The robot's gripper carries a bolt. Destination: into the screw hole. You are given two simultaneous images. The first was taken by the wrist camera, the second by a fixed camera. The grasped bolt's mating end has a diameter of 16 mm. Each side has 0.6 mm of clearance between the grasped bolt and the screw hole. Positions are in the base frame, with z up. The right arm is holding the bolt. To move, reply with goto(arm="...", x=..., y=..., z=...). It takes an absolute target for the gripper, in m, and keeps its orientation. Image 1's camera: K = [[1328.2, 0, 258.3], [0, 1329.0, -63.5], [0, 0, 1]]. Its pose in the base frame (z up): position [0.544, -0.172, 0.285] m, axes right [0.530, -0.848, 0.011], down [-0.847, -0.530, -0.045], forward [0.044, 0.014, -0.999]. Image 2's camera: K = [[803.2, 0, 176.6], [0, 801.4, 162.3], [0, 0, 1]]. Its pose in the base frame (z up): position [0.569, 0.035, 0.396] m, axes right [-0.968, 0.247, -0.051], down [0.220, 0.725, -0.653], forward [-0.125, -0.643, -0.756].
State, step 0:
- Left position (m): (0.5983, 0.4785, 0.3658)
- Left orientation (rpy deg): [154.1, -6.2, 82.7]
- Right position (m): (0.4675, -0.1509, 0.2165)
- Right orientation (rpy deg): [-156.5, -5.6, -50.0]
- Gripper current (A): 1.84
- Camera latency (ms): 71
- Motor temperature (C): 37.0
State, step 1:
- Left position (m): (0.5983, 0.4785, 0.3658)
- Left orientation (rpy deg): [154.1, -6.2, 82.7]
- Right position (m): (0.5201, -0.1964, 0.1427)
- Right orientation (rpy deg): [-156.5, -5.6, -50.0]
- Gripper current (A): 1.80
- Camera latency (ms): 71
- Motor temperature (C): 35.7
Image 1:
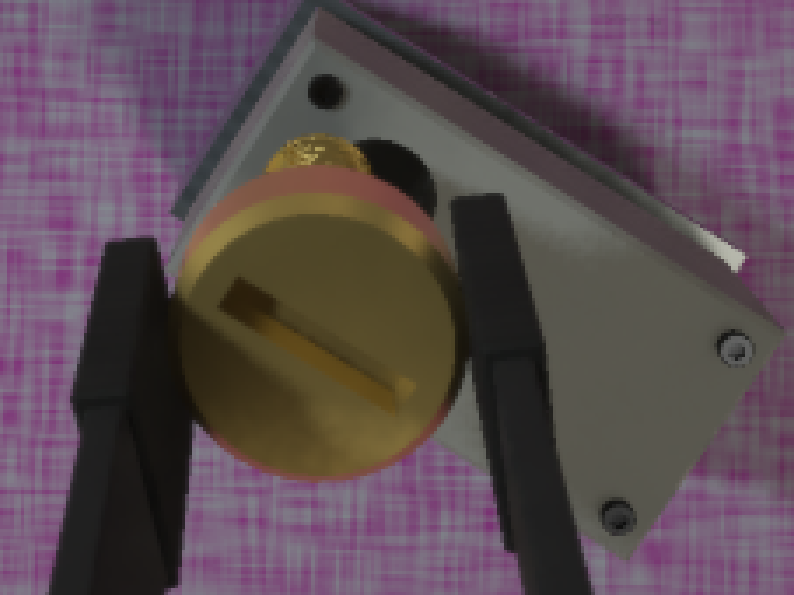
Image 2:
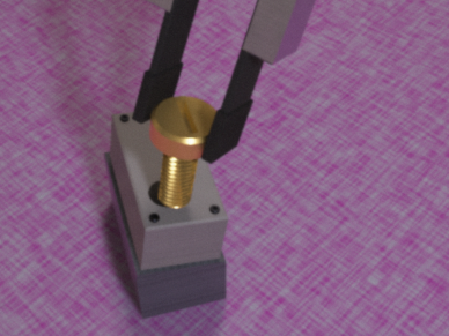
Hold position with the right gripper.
goto(arm="right", x=0.5201, y=-0.1964, z=0.1427)

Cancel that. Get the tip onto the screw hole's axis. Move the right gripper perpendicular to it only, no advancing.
goto(arm="right", x=0.5214, y=-0.2048, z=0.1429)

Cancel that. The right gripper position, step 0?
(0.4675, -0.1509, 0.2165)
